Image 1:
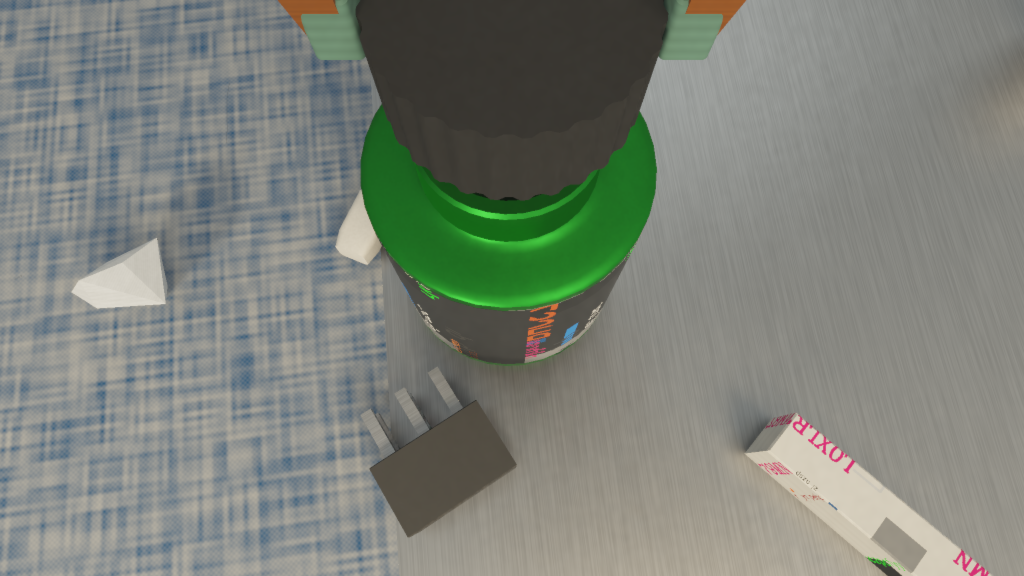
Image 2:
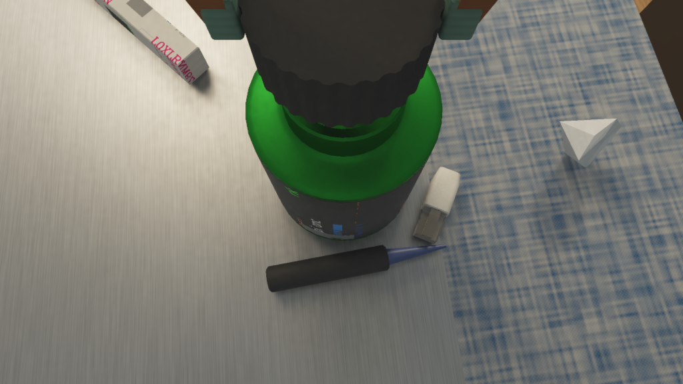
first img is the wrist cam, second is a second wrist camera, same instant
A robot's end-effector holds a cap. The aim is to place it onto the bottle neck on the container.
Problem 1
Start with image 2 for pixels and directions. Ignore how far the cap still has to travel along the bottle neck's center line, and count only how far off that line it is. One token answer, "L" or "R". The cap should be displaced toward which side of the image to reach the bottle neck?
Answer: R
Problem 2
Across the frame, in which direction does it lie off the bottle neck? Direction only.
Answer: left
